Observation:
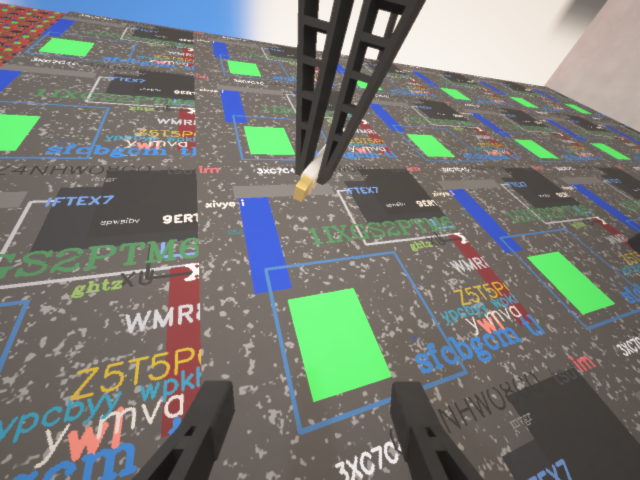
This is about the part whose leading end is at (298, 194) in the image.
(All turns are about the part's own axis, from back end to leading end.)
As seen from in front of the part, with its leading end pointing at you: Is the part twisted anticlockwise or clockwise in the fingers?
clockwise
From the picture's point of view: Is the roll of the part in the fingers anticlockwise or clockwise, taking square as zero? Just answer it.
clockwise
